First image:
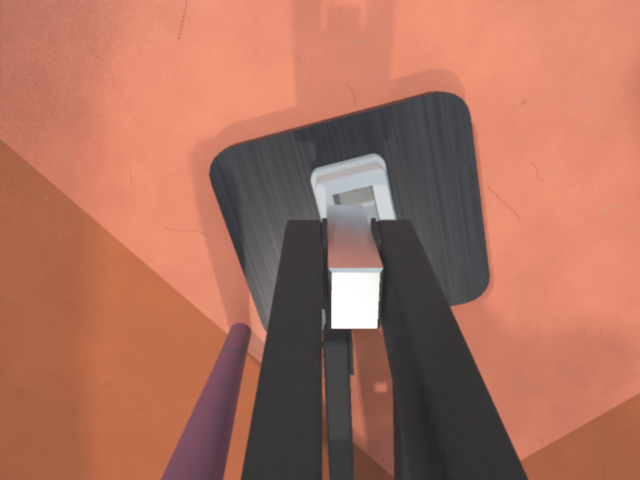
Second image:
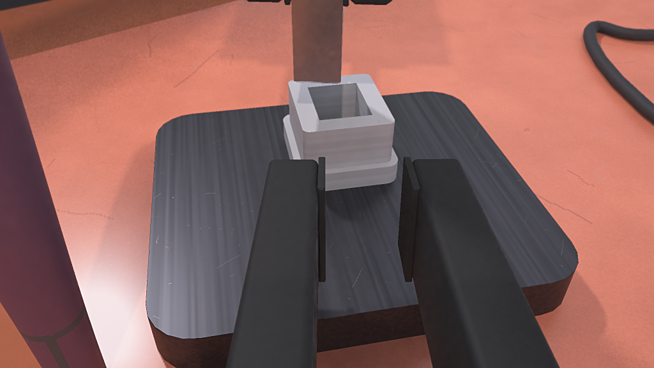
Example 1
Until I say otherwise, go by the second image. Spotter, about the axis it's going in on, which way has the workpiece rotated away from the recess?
Clockwise
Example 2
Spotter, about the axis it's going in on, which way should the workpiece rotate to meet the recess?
Counterclockwise
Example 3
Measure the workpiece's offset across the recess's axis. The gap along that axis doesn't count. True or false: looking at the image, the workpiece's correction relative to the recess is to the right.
True
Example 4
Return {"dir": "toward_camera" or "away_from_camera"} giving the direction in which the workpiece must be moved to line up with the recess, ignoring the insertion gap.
{"dir": "away_from_camera"}
